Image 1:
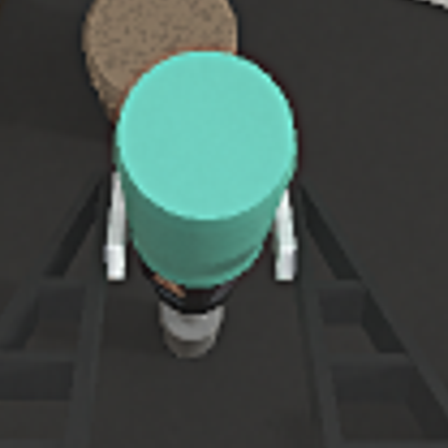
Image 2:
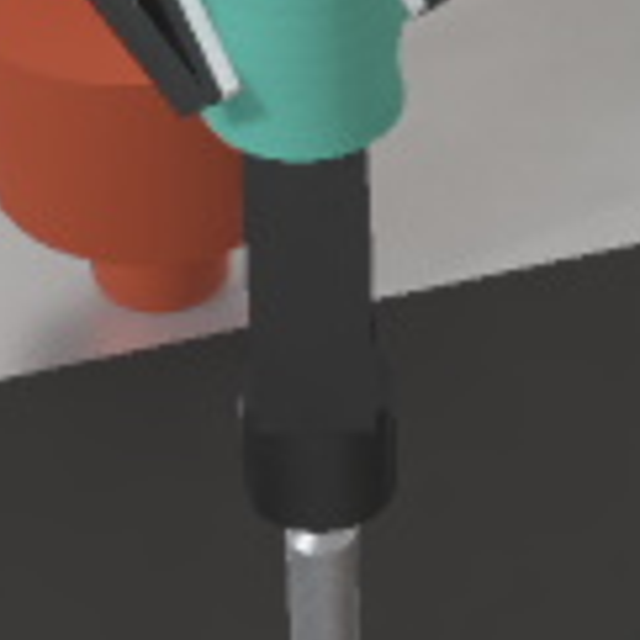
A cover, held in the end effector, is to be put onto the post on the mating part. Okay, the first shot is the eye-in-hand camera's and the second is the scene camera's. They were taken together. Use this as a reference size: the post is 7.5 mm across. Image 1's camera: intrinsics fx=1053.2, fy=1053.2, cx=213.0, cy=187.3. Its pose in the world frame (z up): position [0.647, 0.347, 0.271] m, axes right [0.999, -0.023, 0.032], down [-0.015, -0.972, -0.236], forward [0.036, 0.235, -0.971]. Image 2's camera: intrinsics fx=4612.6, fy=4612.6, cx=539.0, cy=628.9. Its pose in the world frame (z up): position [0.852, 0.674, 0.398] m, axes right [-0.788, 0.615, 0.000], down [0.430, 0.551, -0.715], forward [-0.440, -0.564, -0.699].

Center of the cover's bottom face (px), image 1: [193, 273]
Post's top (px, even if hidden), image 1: [194, 277]
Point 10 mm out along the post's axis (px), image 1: [195, 269]
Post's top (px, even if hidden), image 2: [320, 517]
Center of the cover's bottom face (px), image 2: [320, 483]
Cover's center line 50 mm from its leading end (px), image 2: [303, 104]
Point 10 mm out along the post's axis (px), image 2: [316, 447]
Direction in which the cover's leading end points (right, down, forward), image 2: [0.00, 0.72, 0.70]
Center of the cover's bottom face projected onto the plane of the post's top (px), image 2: [321, 516]
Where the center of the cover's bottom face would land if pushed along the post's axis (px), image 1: [193, 277]
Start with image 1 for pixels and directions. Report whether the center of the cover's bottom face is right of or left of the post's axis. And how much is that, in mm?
0 mm
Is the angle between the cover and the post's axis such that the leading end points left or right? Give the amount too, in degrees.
0°
